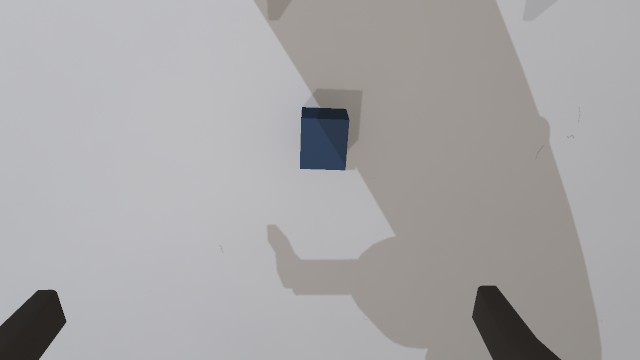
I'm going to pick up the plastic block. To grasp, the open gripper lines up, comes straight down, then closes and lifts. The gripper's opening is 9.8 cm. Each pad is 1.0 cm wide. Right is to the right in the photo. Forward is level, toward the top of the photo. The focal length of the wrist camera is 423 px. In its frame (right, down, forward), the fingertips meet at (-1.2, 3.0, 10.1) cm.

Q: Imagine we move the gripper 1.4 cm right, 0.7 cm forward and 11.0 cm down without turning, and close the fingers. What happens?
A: It's held firmly, and lifts cleanly.

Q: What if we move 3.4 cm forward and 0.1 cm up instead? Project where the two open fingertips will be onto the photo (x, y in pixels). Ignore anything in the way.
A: (16, 178) and (501, 176)

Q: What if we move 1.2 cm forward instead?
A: (48, 266) and (482, 262)

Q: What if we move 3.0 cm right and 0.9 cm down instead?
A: (200, 280) and (577, 276)

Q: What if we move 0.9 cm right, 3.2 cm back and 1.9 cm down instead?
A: (152, 342) and (467, 339)

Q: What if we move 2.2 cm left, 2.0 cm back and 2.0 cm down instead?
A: (38, 313) and (367, 310)
